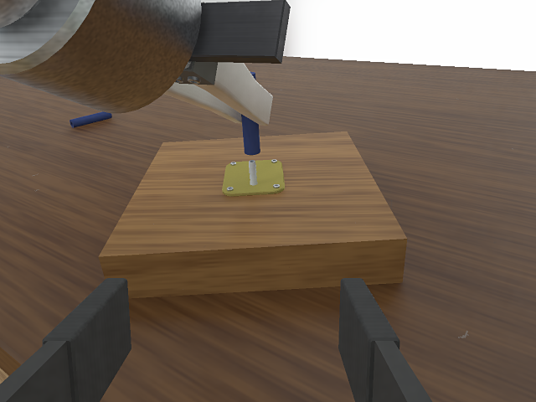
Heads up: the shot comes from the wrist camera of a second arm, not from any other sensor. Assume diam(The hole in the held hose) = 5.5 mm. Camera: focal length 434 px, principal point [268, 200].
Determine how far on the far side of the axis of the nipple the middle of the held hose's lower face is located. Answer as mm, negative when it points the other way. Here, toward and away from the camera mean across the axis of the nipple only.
2

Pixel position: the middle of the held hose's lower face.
[252, 152]

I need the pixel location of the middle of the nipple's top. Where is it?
[252, 161]

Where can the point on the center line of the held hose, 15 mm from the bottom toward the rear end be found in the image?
[250, 129]

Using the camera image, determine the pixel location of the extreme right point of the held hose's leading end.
[260, 151]

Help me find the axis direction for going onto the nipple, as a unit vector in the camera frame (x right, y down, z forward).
[0.06, 0.88, 0.46]

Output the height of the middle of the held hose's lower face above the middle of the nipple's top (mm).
5

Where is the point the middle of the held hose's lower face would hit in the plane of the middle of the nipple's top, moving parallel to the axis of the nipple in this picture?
[253, 160]

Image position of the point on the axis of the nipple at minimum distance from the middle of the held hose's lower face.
[251, 153]
